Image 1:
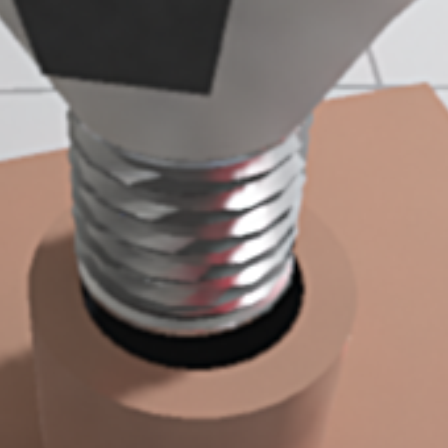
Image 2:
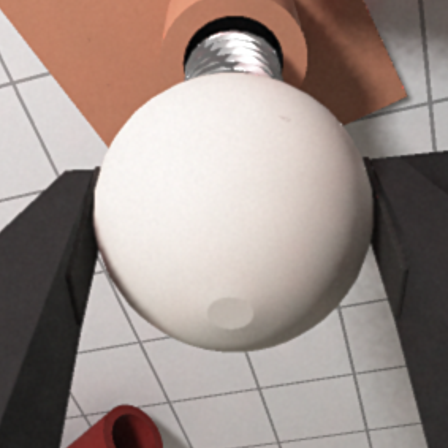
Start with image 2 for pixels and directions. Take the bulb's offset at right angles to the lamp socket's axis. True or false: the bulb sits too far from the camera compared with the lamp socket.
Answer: True

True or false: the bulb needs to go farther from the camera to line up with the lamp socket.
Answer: False

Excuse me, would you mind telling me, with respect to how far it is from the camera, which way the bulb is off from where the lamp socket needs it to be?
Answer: Too far from the camera

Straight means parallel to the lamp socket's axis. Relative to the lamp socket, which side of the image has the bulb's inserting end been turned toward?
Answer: Right

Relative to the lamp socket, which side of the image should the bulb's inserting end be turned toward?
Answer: Left

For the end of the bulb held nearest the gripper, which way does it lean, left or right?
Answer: left
